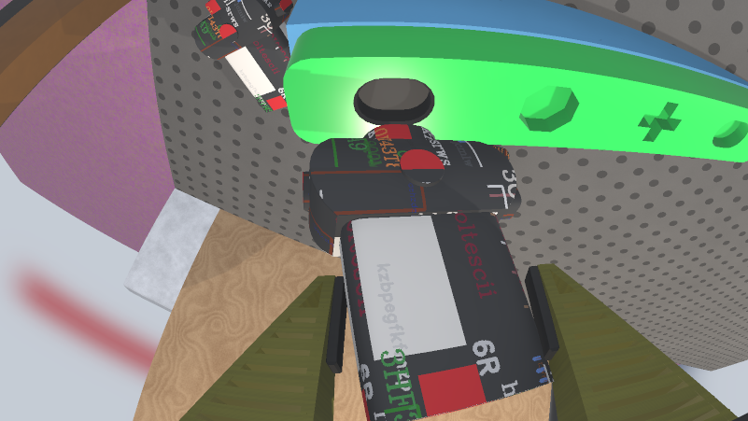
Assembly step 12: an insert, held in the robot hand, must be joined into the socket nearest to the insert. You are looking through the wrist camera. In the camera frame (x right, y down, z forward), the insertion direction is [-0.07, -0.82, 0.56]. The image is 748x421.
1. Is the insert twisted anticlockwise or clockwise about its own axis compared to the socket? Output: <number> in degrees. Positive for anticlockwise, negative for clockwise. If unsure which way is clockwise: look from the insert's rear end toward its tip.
-9
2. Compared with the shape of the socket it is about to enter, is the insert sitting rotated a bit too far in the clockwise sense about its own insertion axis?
Yes
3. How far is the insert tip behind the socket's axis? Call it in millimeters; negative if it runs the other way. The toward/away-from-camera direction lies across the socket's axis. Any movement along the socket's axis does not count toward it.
2.4
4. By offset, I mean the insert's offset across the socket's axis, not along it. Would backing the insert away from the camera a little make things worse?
Yes
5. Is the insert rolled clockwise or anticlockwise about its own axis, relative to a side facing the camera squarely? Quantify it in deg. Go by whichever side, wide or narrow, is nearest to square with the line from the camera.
22 deg clockwise
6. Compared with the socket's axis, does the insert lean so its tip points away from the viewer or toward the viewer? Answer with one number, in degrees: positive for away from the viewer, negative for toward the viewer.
-1
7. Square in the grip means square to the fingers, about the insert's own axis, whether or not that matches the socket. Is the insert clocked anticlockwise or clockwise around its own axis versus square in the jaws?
Clockwise
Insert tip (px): (397, 144)
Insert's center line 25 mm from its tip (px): (416, 218)
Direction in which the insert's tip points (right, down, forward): [-0.21, -0.81, 0.54]
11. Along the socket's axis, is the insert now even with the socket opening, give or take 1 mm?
No
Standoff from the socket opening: 15.5 mm
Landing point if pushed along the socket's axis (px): (395, 109)
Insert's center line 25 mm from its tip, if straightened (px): (401, 219)
